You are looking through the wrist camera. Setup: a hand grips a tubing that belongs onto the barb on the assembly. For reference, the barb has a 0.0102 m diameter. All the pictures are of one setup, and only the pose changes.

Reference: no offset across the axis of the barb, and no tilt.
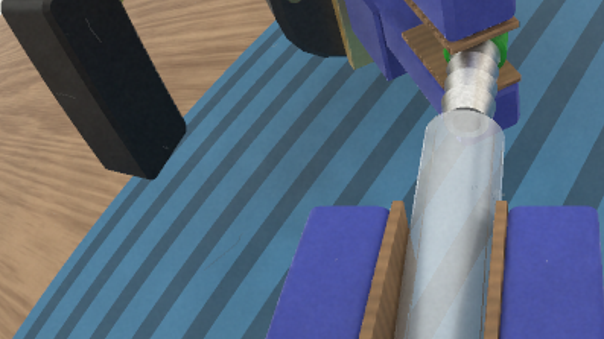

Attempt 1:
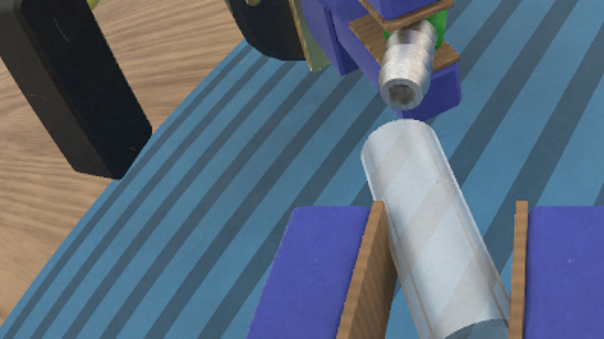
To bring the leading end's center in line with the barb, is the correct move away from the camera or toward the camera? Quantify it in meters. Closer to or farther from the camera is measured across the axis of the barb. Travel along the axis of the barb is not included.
Toward, 0.0027 m

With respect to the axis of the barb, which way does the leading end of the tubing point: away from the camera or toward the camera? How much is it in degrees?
Away, 7.1 degrees

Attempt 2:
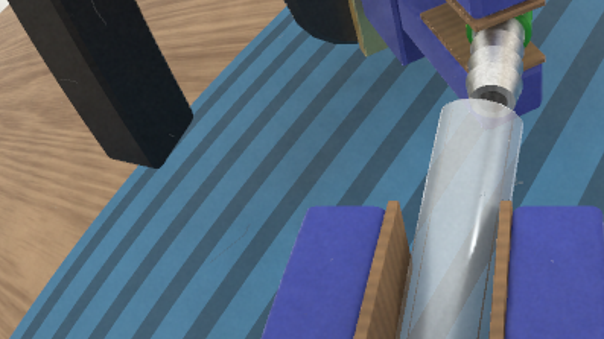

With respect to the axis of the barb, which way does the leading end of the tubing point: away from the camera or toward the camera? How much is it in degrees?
Toward, 16.4 degrees

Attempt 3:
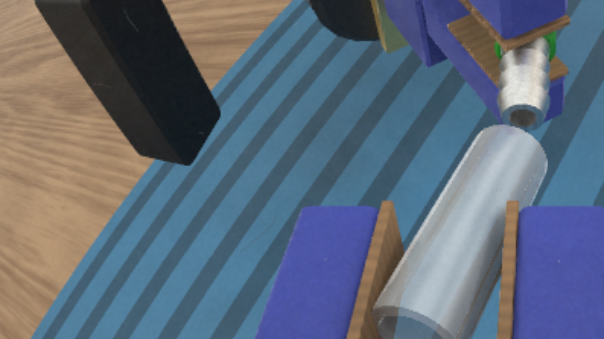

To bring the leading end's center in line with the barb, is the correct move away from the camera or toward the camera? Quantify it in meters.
Toward, 0.0004 m

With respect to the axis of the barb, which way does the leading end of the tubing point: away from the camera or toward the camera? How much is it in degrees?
Away, 14.1 degrees

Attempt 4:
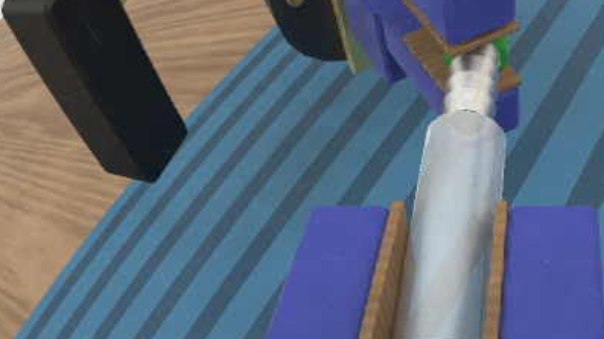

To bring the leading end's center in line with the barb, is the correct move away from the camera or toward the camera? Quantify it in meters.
Away, 0.0001 m

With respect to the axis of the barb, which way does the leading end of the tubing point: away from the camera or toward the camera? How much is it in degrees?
Away, 0.4 degrees

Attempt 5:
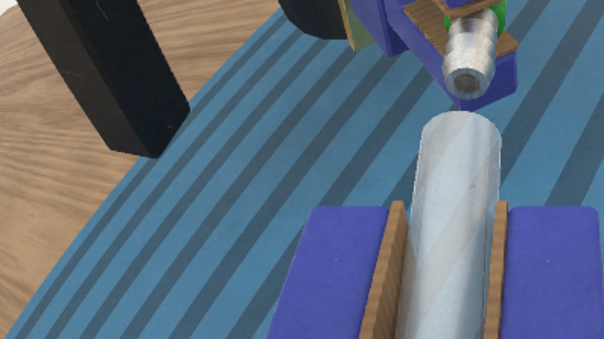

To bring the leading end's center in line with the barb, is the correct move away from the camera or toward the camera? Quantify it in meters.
Toward, 0.0022 m

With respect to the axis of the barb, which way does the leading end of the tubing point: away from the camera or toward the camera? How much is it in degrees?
Away, 0.5 degrees

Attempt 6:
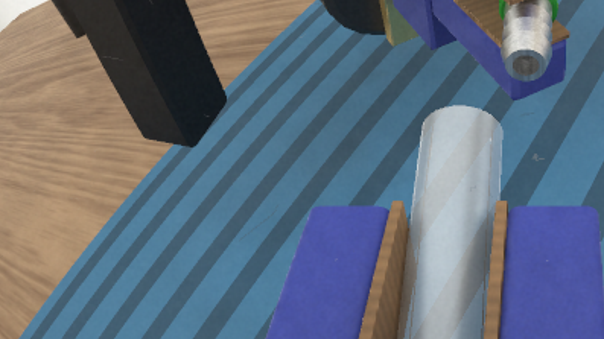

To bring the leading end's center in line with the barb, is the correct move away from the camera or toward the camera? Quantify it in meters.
Toward, 0.0015 m

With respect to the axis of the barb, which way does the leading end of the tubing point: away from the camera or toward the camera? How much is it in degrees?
Toward, 6.6 degrees

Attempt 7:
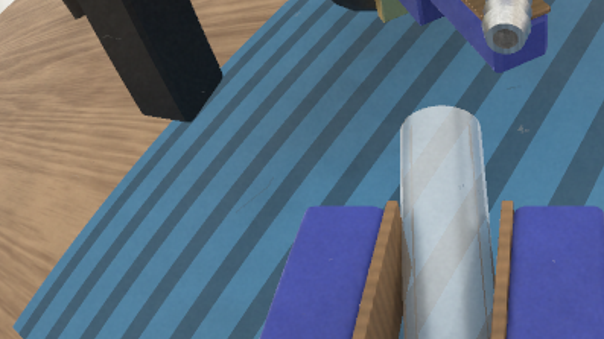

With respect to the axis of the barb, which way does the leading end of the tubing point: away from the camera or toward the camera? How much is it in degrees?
Toward, 4.2 degrees
